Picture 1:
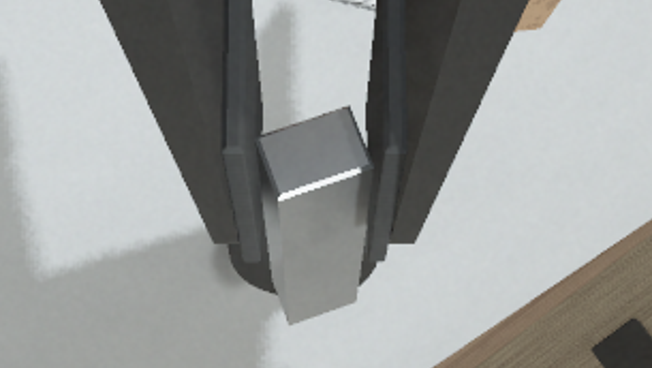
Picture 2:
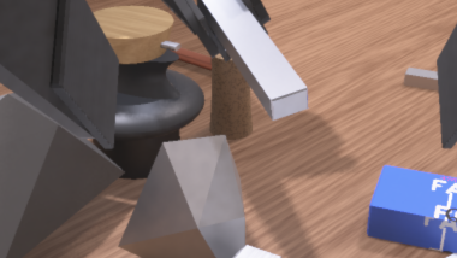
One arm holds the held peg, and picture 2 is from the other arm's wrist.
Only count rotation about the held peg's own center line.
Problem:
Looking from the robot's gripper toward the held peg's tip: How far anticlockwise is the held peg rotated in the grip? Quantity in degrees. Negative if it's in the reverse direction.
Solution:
+20
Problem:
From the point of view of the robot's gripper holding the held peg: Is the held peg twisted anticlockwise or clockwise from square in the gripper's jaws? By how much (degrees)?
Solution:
20° anticlockwise
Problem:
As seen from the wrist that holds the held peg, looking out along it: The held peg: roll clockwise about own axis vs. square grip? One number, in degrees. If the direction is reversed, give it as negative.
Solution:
-20
